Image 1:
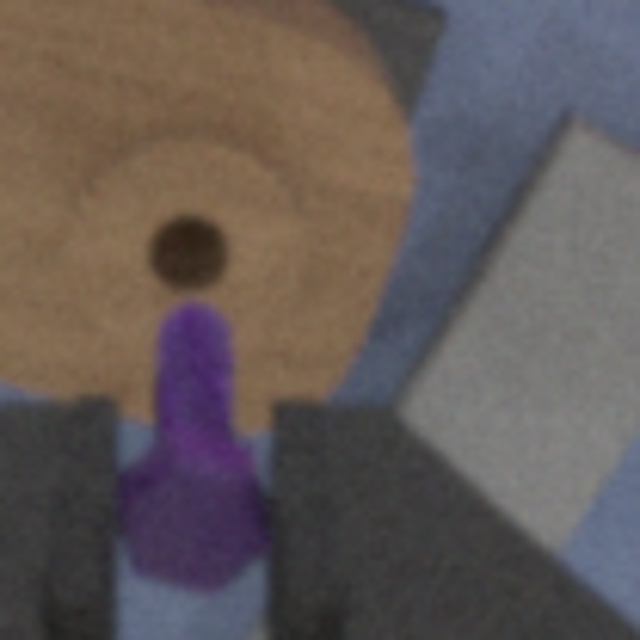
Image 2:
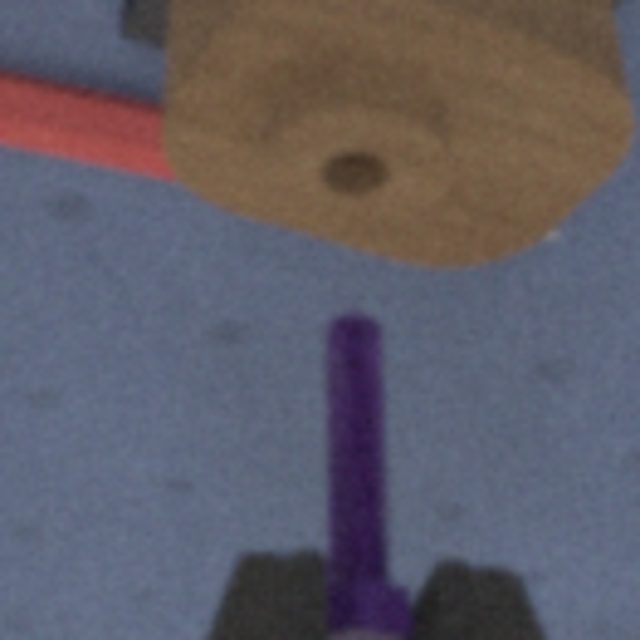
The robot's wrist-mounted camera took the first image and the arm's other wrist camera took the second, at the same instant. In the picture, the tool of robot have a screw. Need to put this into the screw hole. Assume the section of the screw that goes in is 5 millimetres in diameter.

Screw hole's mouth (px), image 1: (188, 254)
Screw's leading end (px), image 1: (194, 335)
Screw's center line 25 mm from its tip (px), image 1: (194, 499)
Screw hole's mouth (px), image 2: (354, 174)
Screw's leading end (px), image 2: (353, 327)
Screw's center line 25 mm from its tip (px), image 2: (359, 604)
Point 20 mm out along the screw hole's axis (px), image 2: (360, 362)
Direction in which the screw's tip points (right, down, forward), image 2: [0.01, -0.87, 0.50]
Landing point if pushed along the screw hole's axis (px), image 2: (349, 173)
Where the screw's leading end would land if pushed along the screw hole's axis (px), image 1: (195, 255)
